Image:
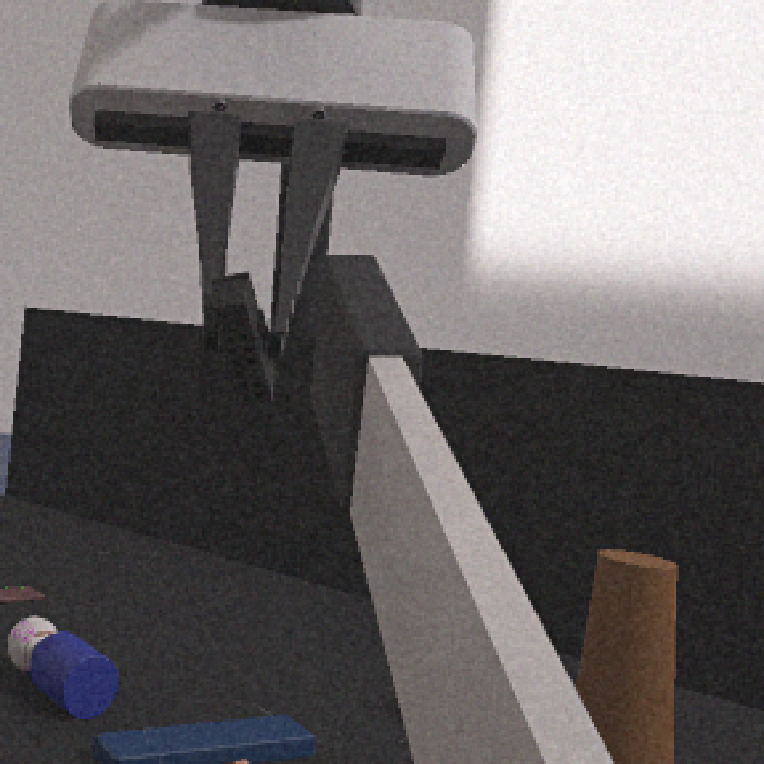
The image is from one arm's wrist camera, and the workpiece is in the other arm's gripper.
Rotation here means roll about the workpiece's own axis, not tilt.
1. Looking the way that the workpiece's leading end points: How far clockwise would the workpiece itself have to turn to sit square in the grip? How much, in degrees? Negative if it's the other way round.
-18
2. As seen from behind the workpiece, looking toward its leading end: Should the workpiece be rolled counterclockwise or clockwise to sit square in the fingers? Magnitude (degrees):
counterclockwise, 18°
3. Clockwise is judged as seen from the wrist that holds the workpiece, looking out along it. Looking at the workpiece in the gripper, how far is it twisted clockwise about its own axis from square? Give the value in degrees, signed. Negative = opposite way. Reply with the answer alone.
18
